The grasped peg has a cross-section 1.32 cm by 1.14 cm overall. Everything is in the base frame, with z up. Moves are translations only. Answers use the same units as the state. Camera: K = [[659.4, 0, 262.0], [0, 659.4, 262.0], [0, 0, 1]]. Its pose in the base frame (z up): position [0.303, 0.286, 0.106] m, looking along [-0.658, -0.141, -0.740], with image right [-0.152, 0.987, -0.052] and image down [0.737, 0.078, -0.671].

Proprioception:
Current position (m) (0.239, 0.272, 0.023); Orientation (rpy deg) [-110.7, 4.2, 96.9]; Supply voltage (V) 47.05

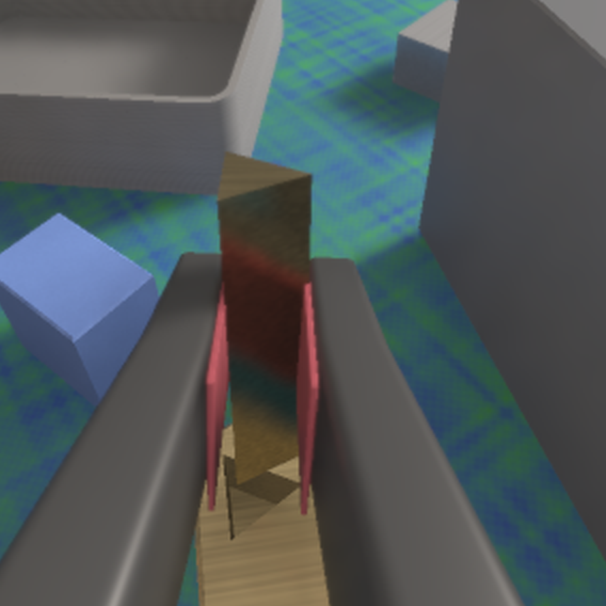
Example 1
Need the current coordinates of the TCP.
(0.239, 0.272, 0.023)
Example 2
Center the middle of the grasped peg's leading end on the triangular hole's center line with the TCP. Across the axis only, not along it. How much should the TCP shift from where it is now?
(0.003, -0.002, 0.000)
